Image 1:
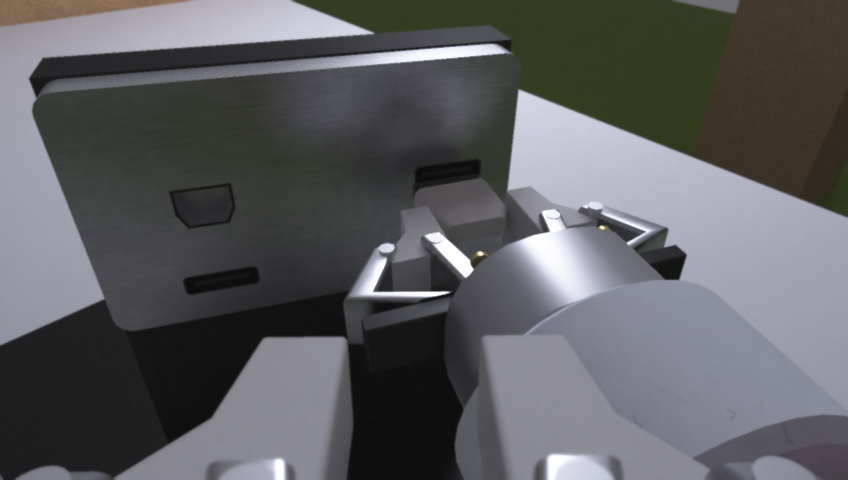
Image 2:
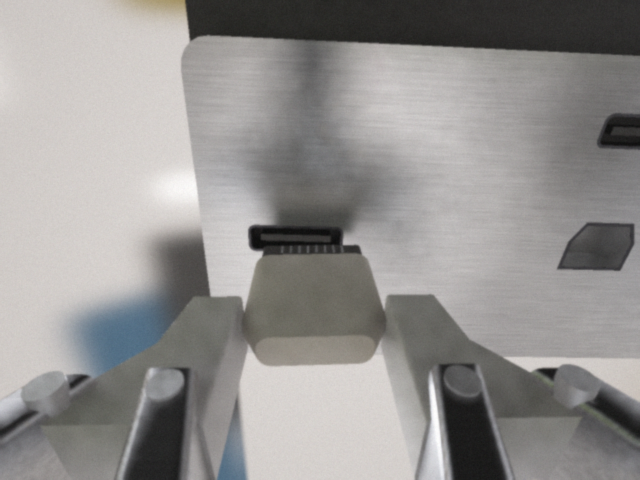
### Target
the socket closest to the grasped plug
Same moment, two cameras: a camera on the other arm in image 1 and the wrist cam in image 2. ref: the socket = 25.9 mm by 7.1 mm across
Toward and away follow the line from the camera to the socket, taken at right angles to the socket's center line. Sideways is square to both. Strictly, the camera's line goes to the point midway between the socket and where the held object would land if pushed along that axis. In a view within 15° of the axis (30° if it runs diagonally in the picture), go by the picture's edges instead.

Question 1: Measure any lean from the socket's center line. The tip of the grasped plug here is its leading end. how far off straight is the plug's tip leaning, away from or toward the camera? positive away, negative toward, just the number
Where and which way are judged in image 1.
+2°

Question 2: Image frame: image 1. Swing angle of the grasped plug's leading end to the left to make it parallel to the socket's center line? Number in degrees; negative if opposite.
0

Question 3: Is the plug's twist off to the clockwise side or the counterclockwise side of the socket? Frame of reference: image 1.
counterclockwise

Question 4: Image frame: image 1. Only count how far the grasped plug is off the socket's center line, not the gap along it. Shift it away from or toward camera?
Away

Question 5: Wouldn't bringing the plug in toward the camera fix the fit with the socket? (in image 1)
No

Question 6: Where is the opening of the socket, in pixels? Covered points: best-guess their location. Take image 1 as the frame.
(448,172)

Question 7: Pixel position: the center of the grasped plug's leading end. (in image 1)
(444,185)

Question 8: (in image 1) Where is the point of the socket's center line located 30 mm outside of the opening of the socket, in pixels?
(477,211)

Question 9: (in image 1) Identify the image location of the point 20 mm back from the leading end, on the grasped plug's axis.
(462,211)

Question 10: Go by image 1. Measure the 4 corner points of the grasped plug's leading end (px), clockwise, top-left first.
(412,183), (476,172), (476,187), (412,198)

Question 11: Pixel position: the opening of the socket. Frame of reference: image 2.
(295,239)

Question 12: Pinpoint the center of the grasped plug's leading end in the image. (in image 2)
(312,255)

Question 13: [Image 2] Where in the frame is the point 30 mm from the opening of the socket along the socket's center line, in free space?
(289,303)

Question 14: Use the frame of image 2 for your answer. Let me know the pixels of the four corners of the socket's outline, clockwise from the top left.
(250,226), (341,229), (339,251), (251,248)

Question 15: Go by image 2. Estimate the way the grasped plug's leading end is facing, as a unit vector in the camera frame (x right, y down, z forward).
[-0.04, -0.48, 0.88]

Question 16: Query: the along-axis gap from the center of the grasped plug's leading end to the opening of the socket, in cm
0.9

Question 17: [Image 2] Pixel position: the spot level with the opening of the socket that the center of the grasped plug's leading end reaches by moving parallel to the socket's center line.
(312,239)

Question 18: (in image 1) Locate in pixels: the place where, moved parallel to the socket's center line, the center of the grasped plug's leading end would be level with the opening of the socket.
(436,174)
